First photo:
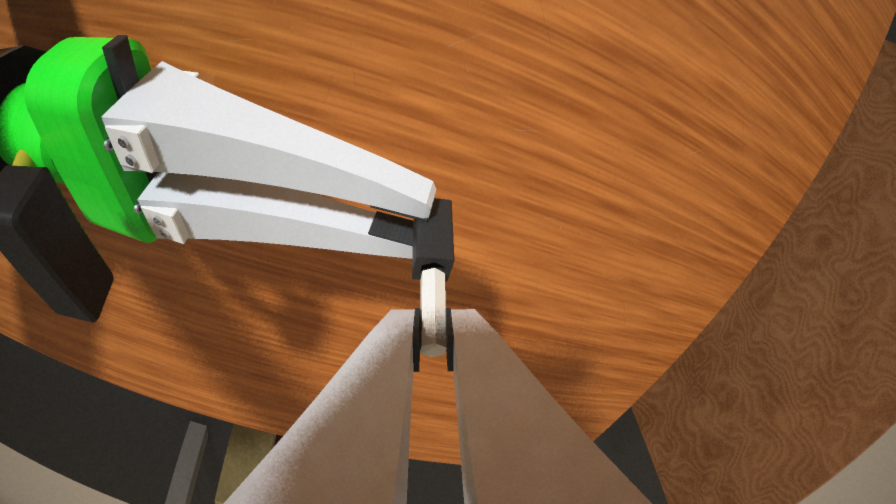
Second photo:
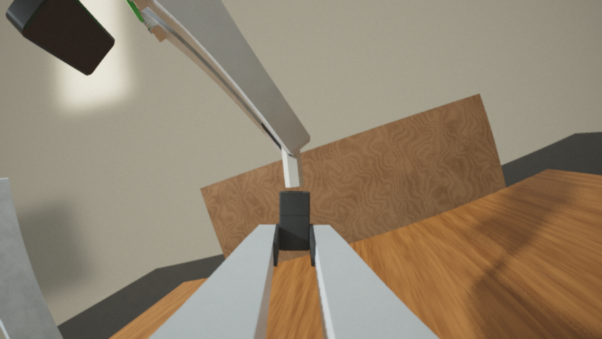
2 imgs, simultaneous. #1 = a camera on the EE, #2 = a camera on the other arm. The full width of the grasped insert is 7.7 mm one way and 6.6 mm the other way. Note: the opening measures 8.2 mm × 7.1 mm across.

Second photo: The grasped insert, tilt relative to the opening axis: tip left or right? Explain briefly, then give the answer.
Tip at [294, 186]
10 mm back along its center line: [292, 162]
If it were straight, that would be at [294, 162]
The difference has a component of 2.7 px left
At about 2.4 px/mm, that's 2.7 / 2.4 = 1.1 mm
Its tail end leans asin(1.1 / 10) = 6° that way, so its tip points right
=> Right
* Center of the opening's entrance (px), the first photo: [432, 269]
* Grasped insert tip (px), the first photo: [432, 276]
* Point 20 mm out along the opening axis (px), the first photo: [433, 330]
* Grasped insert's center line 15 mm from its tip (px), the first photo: [432, 318]
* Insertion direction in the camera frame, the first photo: [-0.03, -0.81, 0.58]
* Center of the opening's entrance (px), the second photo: [294, 191]
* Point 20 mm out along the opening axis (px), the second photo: [295, 143]
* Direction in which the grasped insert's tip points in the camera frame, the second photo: [0.11, 0.99, 0.01]
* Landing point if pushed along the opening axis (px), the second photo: [294, 191]
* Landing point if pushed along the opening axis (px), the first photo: [432, 269]
